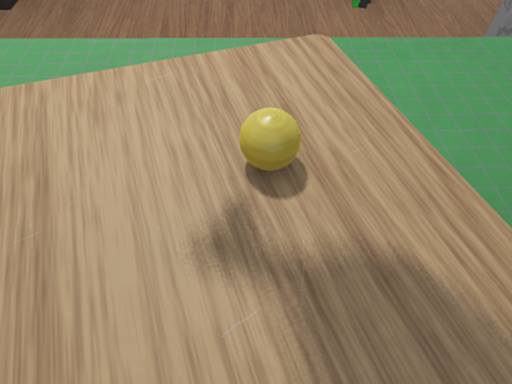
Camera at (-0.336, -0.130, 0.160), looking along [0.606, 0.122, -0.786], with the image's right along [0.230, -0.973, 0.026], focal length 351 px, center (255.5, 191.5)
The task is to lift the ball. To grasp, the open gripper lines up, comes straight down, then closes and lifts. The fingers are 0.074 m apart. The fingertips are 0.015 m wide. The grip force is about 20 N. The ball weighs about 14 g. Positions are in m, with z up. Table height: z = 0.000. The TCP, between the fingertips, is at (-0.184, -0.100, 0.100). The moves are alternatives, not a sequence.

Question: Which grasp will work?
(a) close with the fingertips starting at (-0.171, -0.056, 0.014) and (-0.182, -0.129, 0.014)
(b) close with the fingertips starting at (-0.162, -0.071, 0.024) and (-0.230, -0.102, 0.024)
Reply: (a)

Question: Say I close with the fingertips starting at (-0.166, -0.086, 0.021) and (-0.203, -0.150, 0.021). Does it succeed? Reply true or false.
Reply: true

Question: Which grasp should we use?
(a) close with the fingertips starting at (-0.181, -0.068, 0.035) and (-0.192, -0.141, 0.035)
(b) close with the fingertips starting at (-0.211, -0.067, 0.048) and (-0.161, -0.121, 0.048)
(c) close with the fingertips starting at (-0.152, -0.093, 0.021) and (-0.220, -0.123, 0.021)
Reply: (c)

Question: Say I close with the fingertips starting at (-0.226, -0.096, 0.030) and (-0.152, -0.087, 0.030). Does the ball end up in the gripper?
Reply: No.

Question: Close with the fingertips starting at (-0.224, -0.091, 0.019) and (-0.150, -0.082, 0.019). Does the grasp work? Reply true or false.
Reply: false

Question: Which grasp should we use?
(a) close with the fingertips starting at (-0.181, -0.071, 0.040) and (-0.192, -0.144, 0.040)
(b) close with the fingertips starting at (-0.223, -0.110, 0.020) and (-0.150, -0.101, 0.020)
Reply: (b)
